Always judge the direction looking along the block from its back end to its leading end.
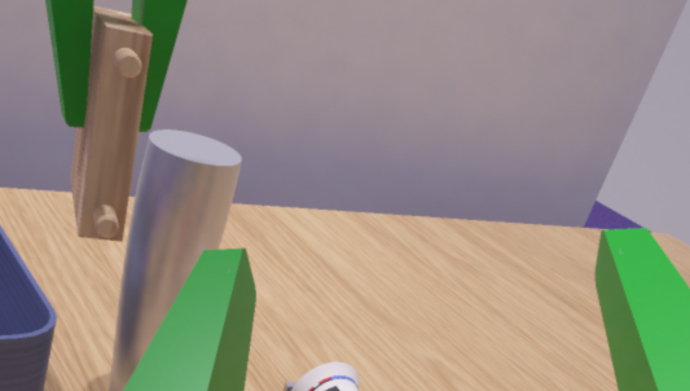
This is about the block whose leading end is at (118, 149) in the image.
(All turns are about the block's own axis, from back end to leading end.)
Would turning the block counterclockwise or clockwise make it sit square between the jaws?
Clockwise
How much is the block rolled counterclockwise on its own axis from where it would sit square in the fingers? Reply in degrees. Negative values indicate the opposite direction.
+4
